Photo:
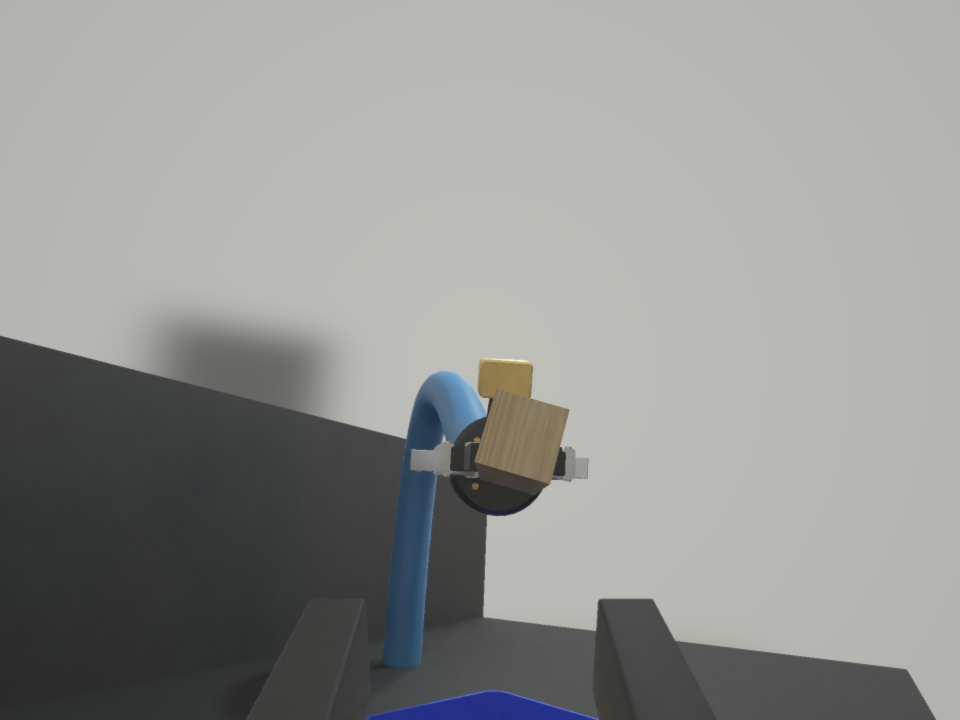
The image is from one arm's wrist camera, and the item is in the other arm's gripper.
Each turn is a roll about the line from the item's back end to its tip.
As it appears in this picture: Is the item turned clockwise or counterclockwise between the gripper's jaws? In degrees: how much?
14 degrees clockwise
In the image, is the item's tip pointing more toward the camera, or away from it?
toward
